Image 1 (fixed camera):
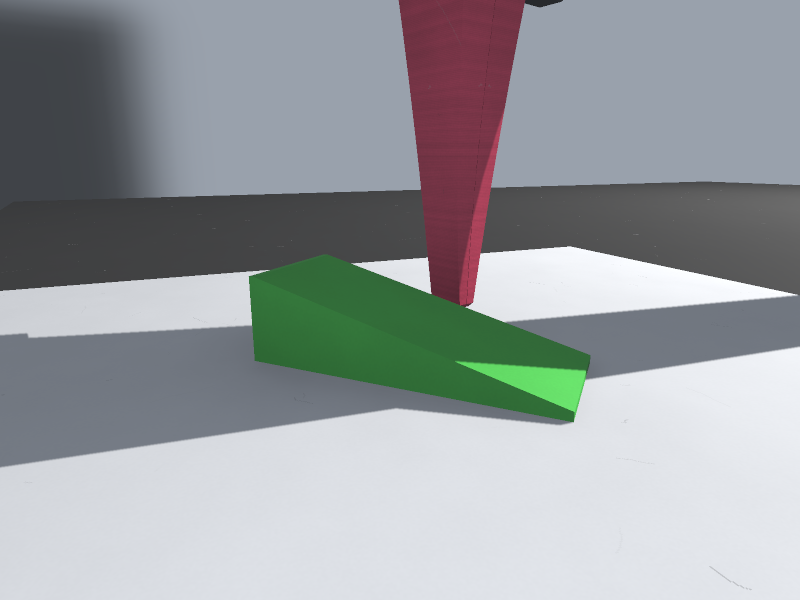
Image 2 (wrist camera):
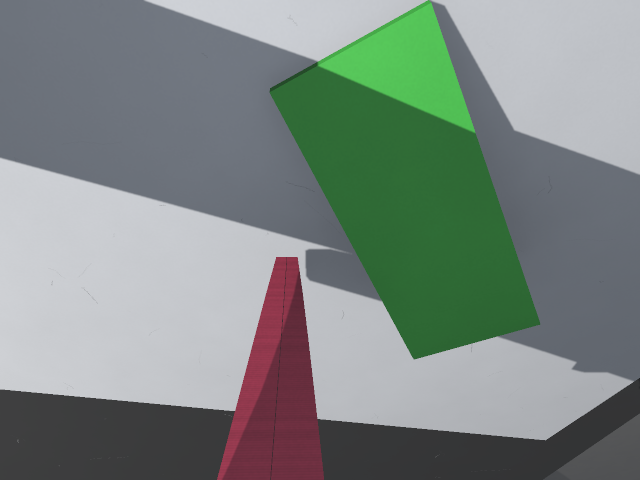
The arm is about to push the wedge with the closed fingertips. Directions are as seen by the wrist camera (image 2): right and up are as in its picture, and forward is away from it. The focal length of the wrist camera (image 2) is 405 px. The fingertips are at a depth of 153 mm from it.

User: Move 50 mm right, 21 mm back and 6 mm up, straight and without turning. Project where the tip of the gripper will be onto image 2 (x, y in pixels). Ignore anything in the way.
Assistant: (436, 257)

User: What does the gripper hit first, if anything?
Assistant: The wedge
